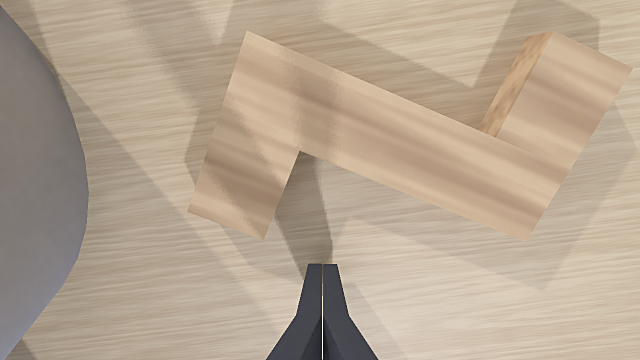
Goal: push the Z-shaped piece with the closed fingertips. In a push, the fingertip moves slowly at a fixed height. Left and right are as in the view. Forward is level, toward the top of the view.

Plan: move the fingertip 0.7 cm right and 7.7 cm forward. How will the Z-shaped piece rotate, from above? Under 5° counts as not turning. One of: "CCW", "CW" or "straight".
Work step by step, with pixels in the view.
The push goes from [322, 284] to [347, 30].
In the view, it goes mostly up.
The center of mass is at [392, 140].
The push's line passes left of the center of mass.
Pushing up, left of the center of mass, turns it clockwise.
Answer: CW

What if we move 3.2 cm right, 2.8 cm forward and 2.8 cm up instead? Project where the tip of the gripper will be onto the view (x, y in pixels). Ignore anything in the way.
[462, 242]
